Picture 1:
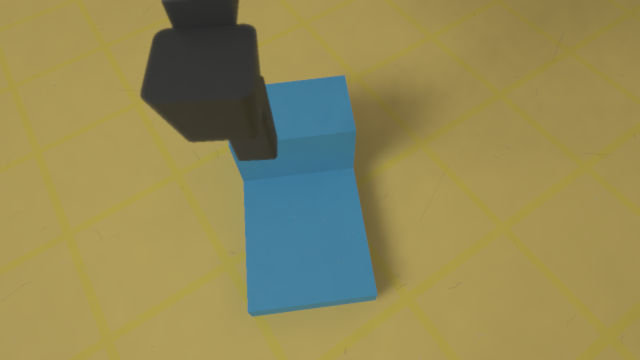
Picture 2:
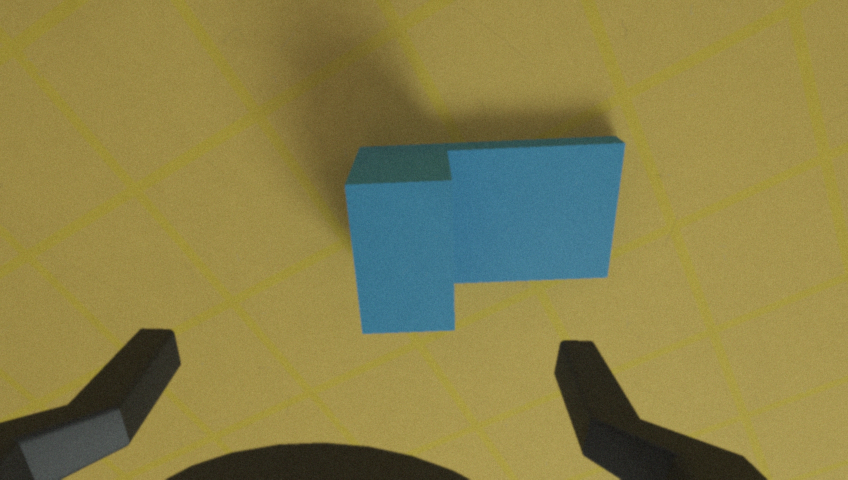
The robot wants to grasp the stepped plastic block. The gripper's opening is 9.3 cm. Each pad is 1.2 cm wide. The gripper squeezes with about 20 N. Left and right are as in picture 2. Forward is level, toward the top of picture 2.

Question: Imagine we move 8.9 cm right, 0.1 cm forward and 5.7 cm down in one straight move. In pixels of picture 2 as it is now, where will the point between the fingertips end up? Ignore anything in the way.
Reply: (640, 244)

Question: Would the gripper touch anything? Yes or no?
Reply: Yes

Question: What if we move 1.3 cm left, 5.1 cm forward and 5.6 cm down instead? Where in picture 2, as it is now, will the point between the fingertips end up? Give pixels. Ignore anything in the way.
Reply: (334, 97)

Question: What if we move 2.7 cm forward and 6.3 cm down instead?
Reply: (382, 167)

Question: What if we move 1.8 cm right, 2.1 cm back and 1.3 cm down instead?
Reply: (439, 384)

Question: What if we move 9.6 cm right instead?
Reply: (760, 352)

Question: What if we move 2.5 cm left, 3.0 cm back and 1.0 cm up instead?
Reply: (273, 472)

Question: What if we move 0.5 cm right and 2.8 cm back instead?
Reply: (392, 437)

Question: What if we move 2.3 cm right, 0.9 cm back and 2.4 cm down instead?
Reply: (454, 326)
